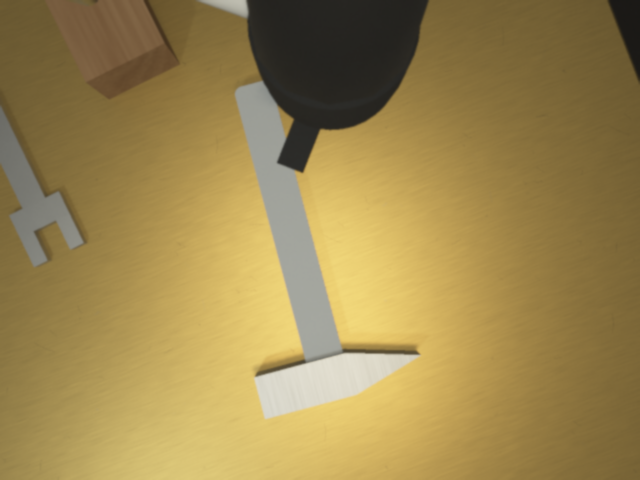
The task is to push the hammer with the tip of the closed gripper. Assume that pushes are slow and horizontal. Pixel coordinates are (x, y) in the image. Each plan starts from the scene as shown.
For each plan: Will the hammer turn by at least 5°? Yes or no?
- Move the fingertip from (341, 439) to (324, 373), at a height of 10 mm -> No
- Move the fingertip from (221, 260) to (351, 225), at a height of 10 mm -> Yes
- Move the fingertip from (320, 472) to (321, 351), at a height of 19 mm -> No
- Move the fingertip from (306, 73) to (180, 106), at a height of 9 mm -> Yes
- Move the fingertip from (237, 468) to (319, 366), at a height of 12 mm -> Yes
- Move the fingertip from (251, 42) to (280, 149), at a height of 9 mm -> No
